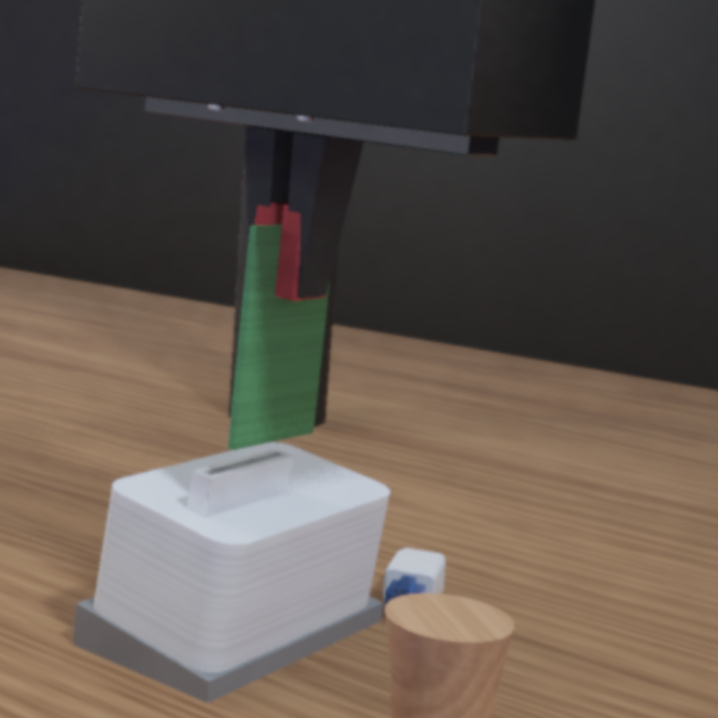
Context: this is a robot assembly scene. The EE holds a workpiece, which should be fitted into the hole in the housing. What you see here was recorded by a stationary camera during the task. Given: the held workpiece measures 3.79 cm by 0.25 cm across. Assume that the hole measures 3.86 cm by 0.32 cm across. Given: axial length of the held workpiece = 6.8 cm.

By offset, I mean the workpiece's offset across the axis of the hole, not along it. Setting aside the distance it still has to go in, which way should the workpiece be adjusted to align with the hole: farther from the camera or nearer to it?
Farther

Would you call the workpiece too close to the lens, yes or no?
Yes

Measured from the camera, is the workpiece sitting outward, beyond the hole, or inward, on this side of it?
Inward

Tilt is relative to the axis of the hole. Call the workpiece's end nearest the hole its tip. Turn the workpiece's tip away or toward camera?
away

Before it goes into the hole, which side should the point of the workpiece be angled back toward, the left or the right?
It should be angled back toward the left.

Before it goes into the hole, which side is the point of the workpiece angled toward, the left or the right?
It's angled toward the right.

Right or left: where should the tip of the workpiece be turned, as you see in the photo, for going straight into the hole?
left

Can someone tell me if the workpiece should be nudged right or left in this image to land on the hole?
It should be nudged left.
